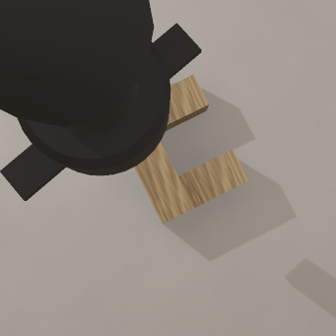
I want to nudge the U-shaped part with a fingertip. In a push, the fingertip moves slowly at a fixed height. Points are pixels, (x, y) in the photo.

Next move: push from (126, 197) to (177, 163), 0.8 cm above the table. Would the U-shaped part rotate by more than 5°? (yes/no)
yes
